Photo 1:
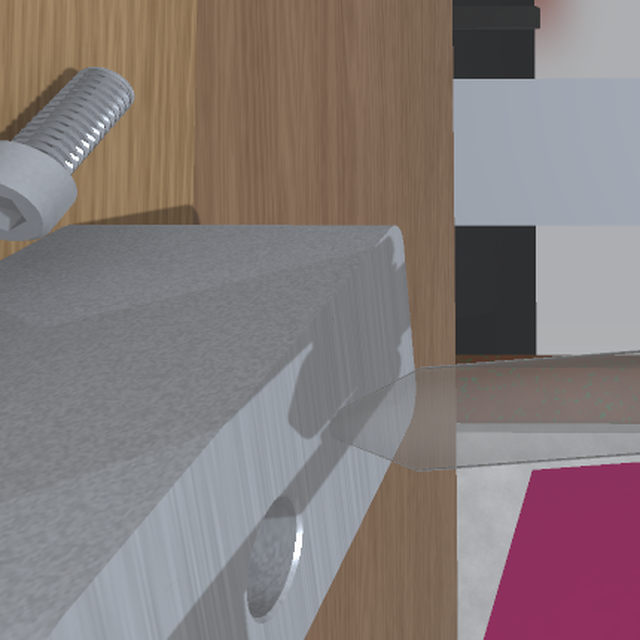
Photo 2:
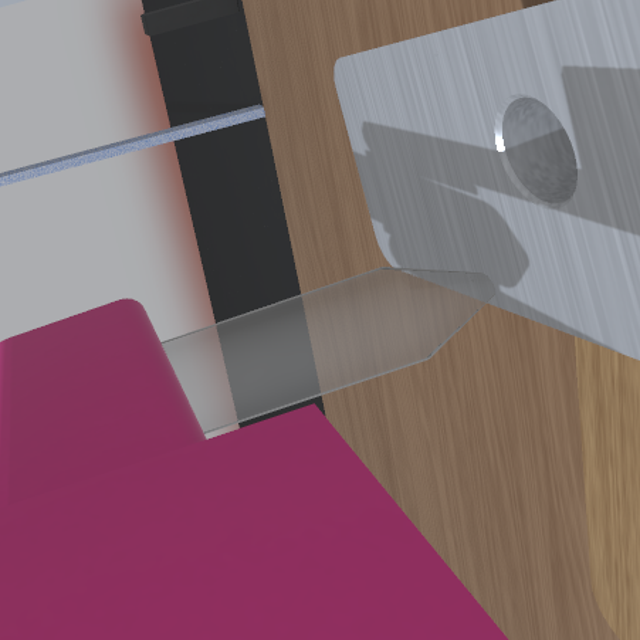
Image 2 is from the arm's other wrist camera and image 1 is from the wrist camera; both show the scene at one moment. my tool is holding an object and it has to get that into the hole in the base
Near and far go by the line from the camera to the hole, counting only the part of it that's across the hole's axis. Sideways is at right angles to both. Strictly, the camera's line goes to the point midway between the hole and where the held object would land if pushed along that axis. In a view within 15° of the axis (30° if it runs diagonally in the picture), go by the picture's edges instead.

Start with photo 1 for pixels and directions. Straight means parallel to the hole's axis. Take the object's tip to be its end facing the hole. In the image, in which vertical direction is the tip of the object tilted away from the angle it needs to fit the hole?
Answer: Down
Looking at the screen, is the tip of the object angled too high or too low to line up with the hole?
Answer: Too low
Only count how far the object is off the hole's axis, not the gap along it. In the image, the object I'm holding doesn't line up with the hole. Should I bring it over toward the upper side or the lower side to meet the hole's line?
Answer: lower
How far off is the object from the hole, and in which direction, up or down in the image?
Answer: 15.0 mm up
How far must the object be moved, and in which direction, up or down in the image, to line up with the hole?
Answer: 15.0 mm down
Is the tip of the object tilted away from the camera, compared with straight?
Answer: Yes
